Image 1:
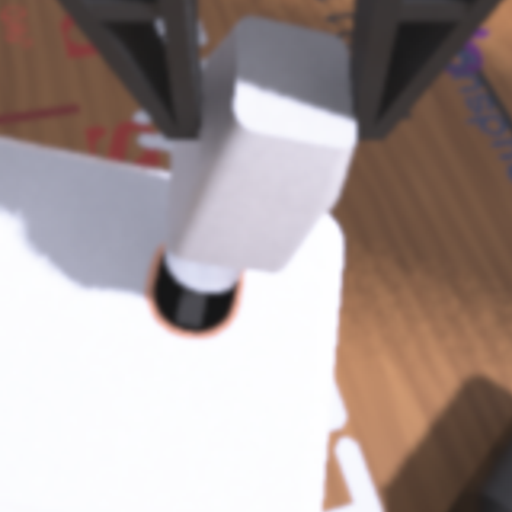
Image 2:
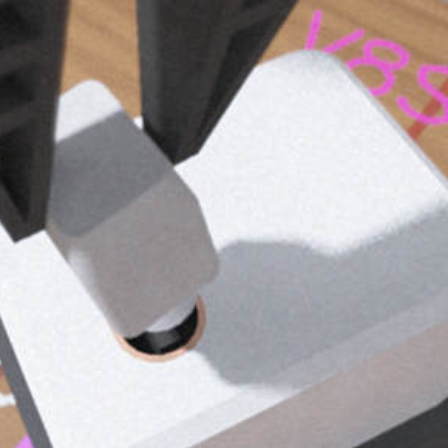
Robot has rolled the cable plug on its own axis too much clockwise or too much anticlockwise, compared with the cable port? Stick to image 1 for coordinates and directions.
anticlockwise

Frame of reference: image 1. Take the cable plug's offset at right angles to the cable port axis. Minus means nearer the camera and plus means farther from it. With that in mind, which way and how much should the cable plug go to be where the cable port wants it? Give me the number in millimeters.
-0.7 mm

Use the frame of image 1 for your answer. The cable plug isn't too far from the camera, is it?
Yes, it is.

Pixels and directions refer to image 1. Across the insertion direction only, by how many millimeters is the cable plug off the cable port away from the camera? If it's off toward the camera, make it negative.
+0.7 mm

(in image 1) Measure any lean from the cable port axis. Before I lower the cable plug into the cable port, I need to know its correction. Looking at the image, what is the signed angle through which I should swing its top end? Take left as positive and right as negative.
9°

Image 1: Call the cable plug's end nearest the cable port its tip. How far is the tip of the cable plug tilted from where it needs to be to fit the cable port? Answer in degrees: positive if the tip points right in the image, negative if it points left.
-9°

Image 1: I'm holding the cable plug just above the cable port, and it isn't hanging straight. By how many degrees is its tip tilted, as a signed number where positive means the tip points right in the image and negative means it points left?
-9°
